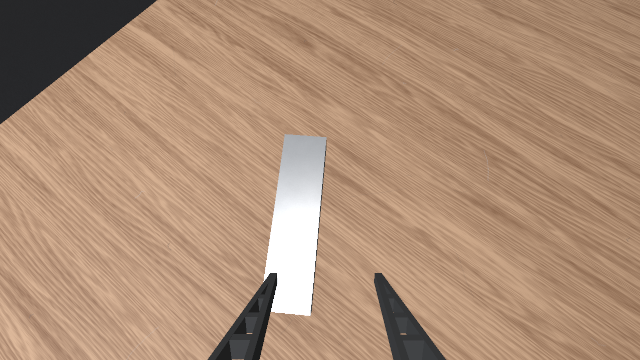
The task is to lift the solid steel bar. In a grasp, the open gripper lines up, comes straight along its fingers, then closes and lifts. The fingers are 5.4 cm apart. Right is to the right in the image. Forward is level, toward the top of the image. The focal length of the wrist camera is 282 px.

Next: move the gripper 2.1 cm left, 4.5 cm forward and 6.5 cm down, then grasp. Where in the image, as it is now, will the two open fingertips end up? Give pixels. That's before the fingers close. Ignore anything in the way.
[267, 219] and [332, 219]

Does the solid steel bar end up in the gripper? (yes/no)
yes
